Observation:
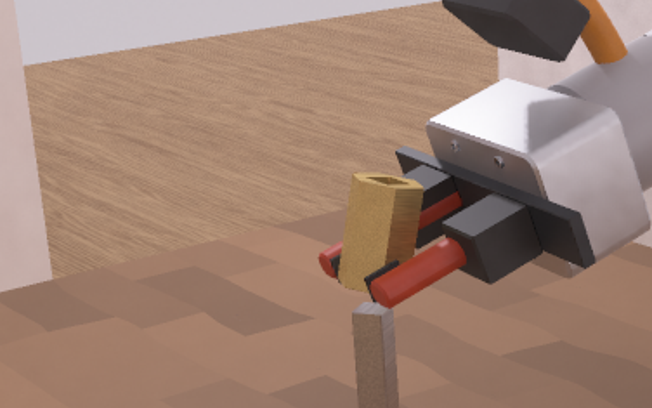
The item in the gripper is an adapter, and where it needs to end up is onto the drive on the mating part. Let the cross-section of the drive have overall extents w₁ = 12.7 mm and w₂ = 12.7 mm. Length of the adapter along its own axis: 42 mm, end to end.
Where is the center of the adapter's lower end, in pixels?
[372, 285]

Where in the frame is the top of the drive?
[372, 308]

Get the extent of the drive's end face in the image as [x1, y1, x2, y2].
[350, 302, 393, 315]

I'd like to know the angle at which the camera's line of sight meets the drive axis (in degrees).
71°

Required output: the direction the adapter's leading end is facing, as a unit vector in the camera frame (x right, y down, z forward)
[-0.17, 0.96, 0.23]

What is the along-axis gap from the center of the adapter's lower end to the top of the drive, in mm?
9 mm

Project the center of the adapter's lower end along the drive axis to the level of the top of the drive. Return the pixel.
[374, 306]

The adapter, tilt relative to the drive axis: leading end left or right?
Left

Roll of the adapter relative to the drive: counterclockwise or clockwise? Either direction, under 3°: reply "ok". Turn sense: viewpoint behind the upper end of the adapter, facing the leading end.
Clockwise

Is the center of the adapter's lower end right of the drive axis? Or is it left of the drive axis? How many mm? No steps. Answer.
Right, 1 mm

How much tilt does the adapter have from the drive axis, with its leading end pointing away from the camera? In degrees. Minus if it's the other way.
-5

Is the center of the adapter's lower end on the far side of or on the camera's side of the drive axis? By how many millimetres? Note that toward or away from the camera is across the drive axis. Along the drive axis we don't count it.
Far side, 2 mm

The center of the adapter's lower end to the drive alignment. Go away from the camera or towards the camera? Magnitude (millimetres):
Towards, 2 mm
